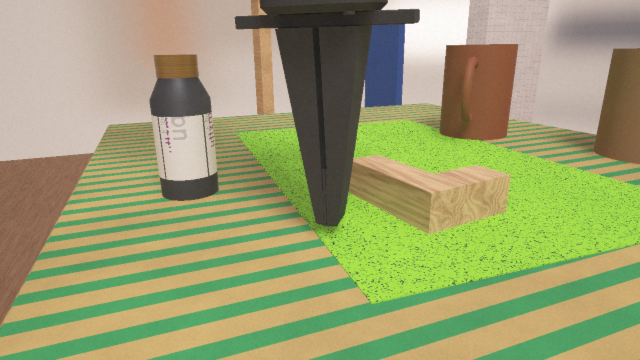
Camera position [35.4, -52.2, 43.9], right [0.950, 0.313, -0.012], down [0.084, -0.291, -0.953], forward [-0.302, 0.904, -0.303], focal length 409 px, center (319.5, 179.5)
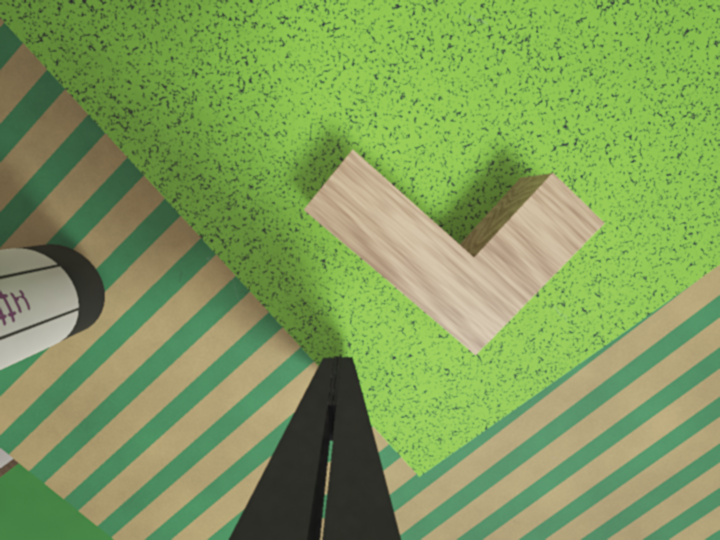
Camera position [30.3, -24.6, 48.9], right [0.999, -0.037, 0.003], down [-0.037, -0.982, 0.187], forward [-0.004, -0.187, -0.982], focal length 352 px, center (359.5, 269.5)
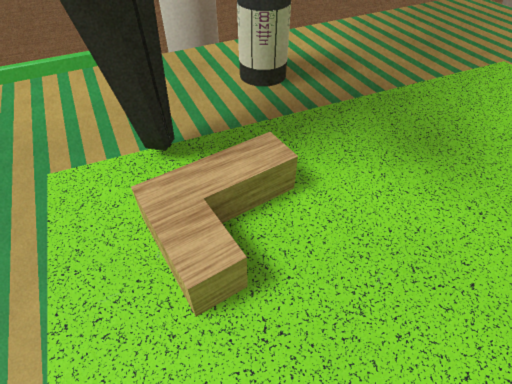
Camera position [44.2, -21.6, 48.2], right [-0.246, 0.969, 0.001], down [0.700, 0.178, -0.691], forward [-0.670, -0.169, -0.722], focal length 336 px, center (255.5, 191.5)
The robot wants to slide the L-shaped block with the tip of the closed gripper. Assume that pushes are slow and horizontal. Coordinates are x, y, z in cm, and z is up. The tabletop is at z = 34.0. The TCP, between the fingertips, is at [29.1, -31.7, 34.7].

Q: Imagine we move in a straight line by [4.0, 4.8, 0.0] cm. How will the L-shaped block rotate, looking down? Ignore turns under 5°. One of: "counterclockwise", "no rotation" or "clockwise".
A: no rotation
